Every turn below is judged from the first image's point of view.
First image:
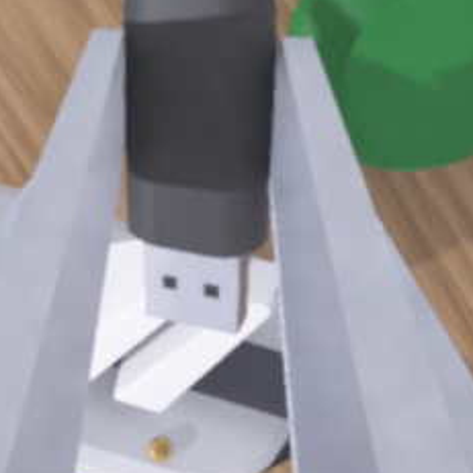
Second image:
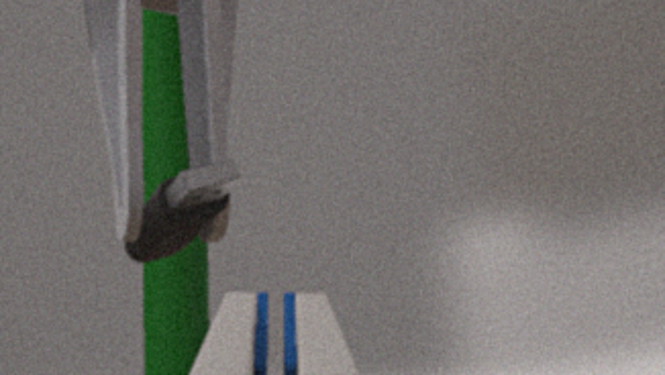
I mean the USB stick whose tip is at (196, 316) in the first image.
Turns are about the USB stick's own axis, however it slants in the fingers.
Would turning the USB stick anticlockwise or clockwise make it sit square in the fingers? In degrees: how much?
anticlockwise, 18°
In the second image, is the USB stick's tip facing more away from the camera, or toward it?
toward
